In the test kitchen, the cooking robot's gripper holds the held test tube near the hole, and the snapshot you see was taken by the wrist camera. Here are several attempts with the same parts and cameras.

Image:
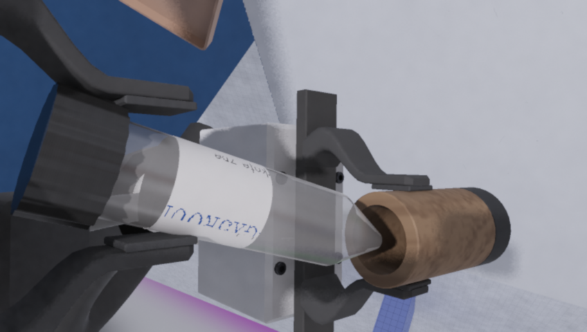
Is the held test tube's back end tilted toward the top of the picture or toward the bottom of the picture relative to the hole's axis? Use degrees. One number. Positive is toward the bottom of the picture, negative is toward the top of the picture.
-16
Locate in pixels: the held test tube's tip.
(375, 240)
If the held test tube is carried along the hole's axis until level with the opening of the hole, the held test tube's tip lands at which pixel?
(378, 240)
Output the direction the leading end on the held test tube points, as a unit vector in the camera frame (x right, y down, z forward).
[0.78, 0.28, 0.56]

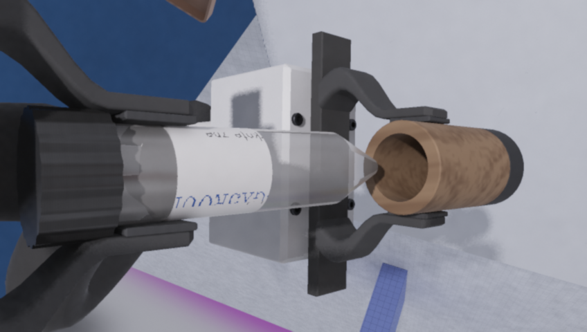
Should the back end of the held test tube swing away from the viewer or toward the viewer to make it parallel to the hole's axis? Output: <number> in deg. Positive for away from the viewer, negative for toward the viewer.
0
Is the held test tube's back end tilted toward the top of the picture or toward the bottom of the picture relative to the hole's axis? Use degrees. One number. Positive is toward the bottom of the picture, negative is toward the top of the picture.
1
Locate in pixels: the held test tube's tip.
(371, 166)
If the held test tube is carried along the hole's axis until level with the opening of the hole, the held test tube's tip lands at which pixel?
(381, 166)
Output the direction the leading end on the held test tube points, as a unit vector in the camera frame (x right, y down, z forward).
[0.77, -0.02, 0.63]

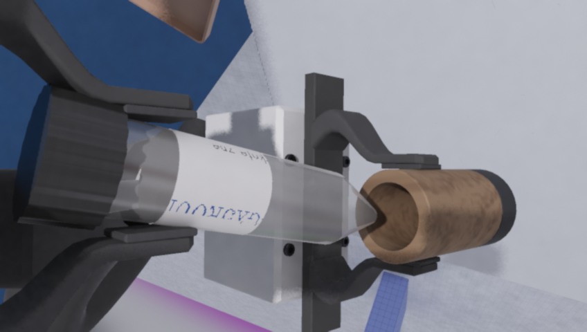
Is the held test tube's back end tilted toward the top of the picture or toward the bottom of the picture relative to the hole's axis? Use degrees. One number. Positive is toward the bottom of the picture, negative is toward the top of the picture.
-11
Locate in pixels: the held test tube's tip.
(370, 215)
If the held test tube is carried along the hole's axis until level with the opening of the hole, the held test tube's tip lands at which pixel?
(379, 214)
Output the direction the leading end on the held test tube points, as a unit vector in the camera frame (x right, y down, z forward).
[0.77, 0.19, 0.61]

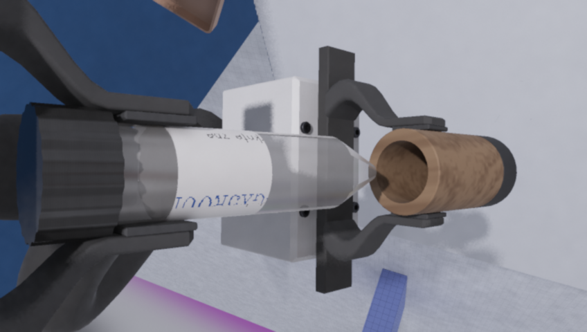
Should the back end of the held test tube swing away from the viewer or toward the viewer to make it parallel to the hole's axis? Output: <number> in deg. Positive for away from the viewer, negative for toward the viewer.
0
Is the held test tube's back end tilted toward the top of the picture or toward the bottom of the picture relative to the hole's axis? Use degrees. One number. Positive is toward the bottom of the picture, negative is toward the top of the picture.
0
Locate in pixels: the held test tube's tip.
(370, 172)
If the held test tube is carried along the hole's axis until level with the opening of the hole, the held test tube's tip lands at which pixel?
(400, 171)
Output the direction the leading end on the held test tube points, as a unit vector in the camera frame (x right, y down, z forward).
[0.77, 0.00, 0.64]

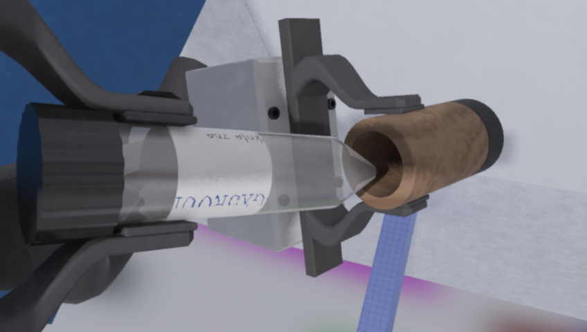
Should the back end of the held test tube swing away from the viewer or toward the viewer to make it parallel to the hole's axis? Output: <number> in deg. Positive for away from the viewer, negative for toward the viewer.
4
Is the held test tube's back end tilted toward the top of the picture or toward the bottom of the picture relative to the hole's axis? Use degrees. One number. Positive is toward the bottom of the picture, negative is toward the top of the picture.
-11
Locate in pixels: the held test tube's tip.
(370, 172)
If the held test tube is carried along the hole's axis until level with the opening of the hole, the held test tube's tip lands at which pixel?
(372, 171)
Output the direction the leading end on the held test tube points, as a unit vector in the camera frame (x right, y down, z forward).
[0.77, 0.00, 0.64]

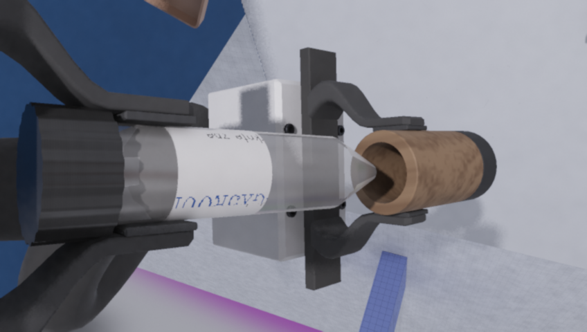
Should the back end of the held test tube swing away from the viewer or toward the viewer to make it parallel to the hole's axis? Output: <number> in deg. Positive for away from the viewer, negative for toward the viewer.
0
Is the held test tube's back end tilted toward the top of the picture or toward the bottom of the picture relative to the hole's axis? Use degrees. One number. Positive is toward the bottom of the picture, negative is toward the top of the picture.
-3
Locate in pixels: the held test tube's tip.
(370, 172)
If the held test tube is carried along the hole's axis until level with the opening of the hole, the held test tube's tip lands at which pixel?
(396, 169)
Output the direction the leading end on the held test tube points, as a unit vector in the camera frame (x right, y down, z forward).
[0.77, 0.00, 0.64]

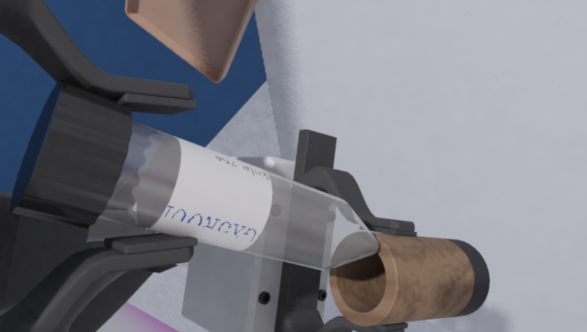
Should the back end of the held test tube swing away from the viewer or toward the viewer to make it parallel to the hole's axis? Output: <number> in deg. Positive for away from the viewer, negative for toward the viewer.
0
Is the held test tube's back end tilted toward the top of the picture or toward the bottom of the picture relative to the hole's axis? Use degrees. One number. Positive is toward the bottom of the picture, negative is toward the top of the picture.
-9
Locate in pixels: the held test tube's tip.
(371, 246)
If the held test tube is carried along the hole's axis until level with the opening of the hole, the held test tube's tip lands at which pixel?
(379, 246)
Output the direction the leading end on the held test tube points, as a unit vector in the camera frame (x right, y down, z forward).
[0.76, 0.30, 0.57]
